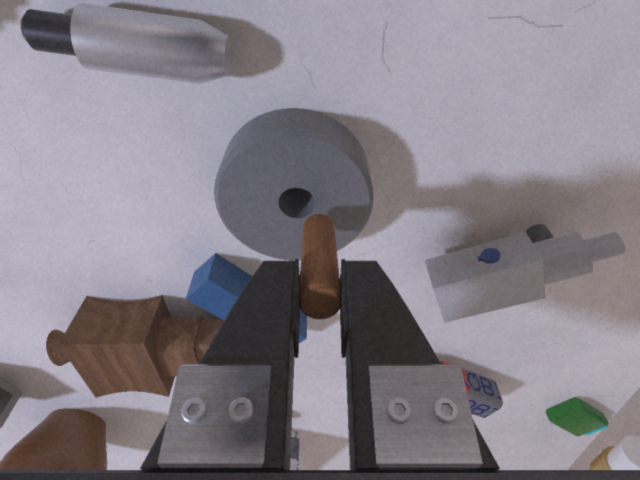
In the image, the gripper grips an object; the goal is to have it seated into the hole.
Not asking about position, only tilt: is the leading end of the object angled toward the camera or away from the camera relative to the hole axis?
away
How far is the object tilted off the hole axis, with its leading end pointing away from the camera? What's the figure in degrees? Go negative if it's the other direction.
+14
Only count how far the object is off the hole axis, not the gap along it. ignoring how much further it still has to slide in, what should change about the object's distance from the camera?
make it closer
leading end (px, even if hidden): [318, 227]
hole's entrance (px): [296, 203]
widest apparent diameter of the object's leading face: 27 px
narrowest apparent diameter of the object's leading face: 25 px
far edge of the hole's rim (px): [296, 218]
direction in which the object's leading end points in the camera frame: [-0.01, -0.44, 0.90]
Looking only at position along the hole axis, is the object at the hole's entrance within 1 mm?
no
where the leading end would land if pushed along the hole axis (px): [318, 216]
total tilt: 14°
